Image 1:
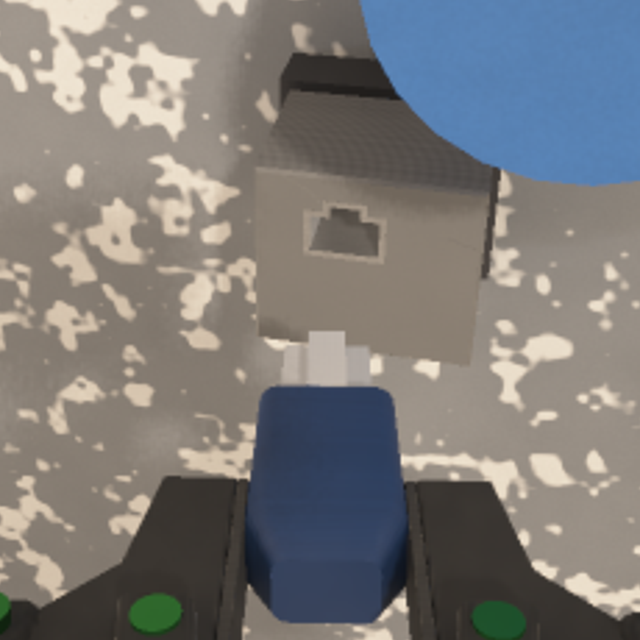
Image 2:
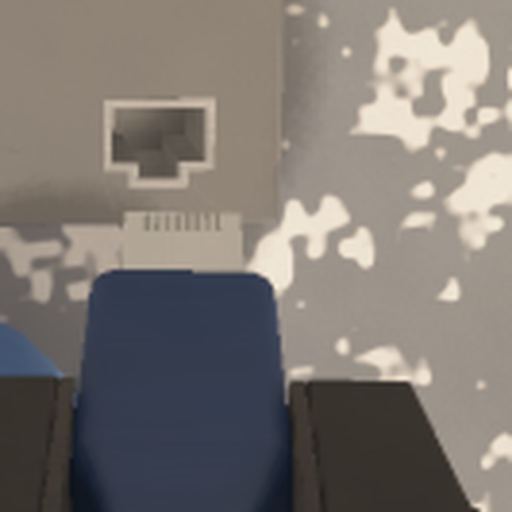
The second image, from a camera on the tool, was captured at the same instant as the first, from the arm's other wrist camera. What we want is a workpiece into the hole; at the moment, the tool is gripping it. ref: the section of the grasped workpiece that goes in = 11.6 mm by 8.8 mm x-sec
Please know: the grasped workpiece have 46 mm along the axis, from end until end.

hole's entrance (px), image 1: (344, 236)
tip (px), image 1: (326, 366)
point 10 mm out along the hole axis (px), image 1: (334, 270)
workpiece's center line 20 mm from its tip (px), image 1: (326, 446)
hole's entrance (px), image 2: (159, 135)
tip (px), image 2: (182, 240)
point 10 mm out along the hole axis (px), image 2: (172, 154)
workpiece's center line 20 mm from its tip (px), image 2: (182, 353)
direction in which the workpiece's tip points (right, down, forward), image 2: [0.04, -0.30, 0.95]
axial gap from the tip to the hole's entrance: 36.1 mm
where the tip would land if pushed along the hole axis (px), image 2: (133, 154)
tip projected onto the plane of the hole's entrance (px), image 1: (363, 226)
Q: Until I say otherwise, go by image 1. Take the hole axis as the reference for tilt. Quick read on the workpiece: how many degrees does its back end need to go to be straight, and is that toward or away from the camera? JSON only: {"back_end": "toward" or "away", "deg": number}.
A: {"back_end": "away", "deg": 14}
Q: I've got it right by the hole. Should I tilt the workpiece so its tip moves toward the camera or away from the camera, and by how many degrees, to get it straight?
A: Tip toward the camera, 14°
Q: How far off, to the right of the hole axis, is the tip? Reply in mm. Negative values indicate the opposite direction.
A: +2.7
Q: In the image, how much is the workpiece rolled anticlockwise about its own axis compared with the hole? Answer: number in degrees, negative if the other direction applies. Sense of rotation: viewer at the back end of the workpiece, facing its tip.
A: +2
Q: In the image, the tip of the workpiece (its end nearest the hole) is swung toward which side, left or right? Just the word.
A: left
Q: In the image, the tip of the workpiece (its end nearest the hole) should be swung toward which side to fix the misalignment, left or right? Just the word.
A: right
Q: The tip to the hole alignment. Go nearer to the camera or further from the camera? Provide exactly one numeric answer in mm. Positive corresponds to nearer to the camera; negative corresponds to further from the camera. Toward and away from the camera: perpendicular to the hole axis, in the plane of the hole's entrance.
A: -3.1
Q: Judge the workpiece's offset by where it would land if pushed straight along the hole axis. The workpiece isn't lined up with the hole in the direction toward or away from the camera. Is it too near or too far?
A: Too near
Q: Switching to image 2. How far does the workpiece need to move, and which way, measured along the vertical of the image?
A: 2.4 mm toward the top
